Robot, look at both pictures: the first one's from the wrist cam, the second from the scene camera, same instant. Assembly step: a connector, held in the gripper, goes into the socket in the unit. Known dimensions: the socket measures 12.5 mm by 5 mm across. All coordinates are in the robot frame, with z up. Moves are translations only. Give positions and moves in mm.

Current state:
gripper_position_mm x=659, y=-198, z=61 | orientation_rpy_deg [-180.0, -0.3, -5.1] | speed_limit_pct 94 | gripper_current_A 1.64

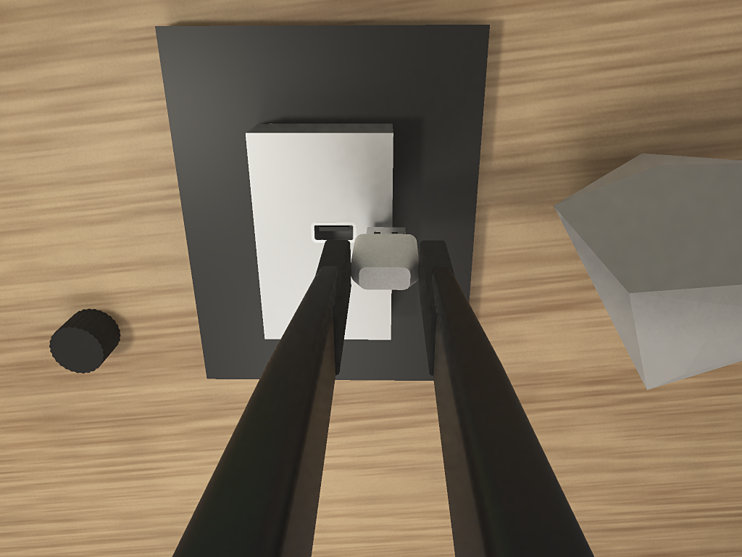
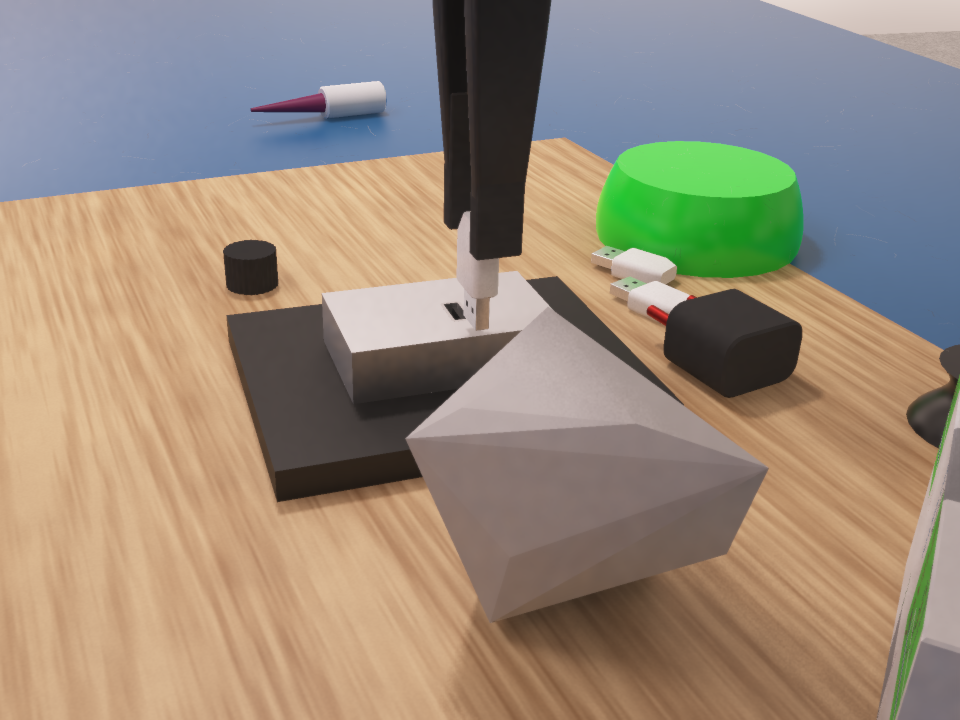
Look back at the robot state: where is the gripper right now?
x=659, y=-198, z=61
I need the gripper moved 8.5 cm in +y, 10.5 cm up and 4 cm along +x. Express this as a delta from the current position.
x=40, y=85, z=105
